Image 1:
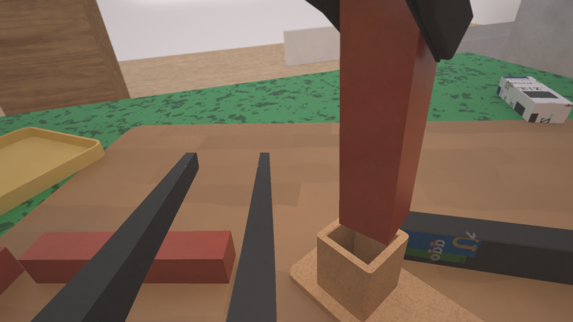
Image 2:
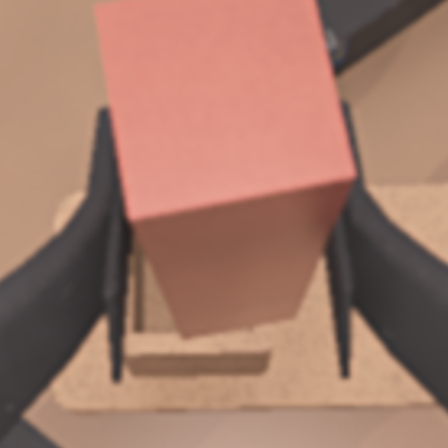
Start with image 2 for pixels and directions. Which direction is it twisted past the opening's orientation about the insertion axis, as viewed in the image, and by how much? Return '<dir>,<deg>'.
counterclockwise,9

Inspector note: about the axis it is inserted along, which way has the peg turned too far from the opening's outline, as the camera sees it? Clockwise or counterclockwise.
counterclockwise

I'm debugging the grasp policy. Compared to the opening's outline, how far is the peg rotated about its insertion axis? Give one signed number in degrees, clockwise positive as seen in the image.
-9°

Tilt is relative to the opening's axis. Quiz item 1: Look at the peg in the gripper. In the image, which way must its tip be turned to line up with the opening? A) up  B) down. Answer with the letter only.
B

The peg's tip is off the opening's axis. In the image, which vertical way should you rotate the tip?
Down

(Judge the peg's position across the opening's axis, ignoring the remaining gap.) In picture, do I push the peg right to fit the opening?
No

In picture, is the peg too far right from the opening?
Yes

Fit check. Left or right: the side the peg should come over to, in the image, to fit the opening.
Left

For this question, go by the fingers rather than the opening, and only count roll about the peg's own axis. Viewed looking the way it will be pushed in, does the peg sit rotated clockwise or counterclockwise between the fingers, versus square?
counterclockwise

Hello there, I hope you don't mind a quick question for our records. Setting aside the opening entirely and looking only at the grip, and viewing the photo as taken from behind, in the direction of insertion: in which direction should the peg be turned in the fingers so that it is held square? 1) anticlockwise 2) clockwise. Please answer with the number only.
2

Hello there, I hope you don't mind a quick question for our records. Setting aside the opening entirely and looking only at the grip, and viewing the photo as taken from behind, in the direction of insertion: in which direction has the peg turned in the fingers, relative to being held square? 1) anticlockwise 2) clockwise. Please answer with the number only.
1

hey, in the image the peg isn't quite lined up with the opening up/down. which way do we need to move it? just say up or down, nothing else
up

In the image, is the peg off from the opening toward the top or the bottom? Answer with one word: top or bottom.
bottom
